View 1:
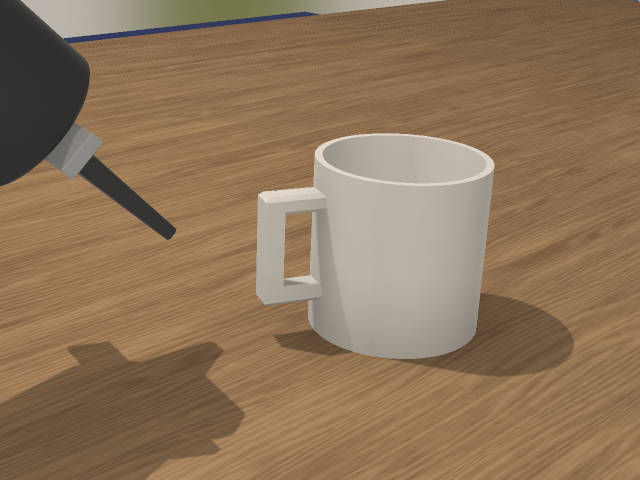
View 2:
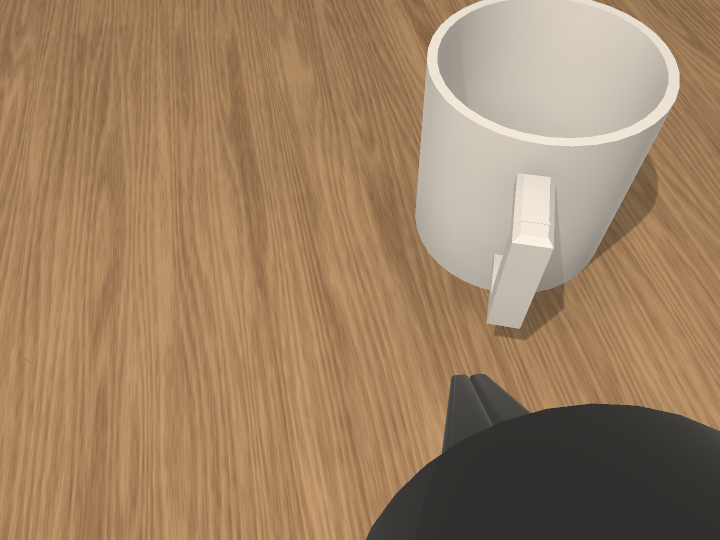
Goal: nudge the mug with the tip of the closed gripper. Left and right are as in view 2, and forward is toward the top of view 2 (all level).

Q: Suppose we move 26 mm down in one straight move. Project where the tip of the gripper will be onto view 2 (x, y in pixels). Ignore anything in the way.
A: (458, 416)

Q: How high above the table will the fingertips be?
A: 26 mm

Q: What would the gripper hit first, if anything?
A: Nothing

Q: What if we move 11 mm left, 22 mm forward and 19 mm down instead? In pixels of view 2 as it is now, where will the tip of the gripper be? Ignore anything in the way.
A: (420, 345)

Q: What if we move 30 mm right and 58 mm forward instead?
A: (538, 220)

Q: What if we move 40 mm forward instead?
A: (455, 267)

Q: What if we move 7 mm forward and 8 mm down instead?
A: (462, 371)

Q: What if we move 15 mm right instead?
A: (521, 383)

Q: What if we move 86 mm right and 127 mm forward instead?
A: (649, 85)

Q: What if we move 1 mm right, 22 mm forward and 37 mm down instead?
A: (451, 366)

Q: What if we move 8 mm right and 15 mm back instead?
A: (505, 435)
